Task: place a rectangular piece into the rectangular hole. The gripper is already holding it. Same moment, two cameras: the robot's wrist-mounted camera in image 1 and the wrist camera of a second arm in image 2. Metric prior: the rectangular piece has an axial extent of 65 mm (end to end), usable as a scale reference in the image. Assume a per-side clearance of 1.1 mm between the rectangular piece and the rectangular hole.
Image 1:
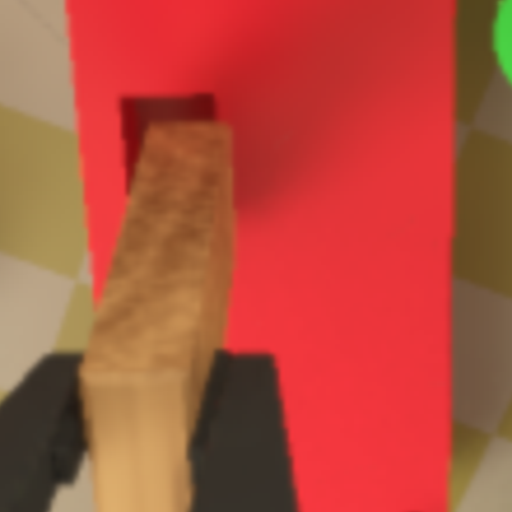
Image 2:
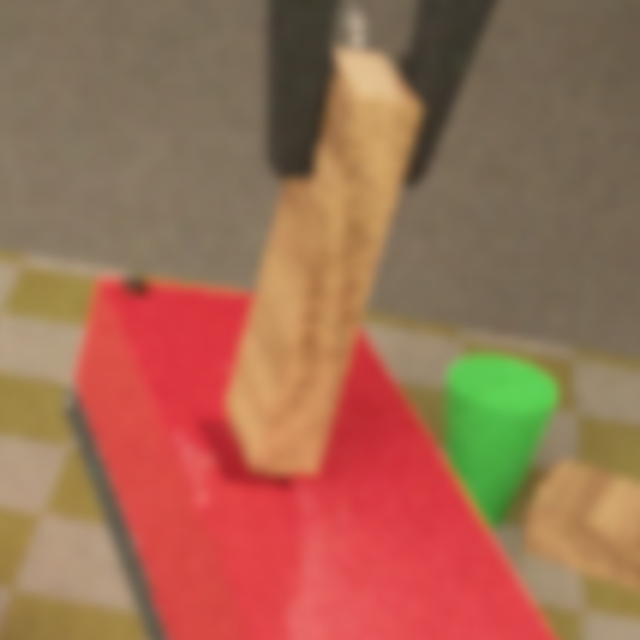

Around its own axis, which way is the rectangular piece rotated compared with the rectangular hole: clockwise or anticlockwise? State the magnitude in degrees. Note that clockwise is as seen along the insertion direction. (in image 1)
0.0°
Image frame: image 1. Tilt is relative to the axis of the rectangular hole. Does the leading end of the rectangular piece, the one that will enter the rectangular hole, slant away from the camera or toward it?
toward
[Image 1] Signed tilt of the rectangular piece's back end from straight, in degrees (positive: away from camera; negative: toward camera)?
+2.3°
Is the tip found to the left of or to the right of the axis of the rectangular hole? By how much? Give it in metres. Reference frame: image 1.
Right, 0.0032 m
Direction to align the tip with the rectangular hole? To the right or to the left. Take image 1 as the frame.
Left
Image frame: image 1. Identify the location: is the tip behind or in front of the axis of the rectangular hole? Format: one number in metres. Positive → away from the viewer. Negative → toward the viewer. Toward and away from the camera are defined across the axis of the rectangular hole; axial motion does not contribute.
0.0007
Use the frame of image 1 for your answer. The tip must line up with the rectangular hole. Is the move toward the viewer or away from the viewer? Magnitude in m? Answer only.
Toward, 0.0007 m
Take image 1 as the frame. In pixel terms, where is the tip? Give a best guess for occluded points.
[194, 186]
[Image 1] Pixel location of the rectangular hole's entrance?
[172, 169]
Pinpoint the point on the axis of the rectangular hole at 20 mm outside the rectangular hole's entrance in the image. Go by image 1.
[162, 228]
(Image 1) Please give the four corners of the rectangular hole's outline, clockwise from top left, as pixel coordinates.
[118, 96], [214, 93], [223, 238], [130, 241]
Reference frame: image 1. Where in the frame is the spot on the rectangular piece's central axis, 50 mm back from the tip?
[156, 380]
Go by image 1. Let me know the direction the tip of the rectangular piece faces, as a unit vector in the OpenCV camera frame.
[-0.05, -0.45, 0.89]
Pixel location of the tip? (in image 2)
[268, 444]
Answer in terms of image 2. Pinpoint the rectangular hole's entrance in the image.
[244, 453]
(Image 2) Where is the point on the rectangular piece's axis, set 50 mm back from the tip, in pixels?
[346, 162]
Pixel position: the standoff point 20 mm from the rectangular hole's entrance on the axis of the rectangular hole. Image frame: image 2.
[276, 344]
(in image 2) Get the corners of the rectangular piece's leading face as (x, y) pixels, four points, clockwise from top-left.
[230, 414], [279, 417], [307, 474], [256, 471]
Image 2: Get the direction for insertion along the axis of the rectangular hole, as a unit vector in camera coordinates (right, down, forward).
[-0.21, 0.84, 0.50]
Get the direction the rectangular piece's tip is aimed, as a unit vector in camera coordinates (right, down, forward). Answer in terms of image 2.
[-0.18, 0.83, 0.53]
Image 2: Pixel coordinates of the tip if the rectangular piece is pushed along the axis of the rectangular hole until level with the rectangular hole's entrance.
[263, 459]
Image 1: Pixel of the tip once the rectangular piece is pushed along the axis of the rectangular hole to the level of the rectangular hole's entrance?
[195, 178]
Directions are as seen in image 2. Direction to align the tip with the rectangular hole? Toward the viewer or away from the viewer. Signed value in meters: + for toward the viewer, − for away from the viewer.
-0.0001
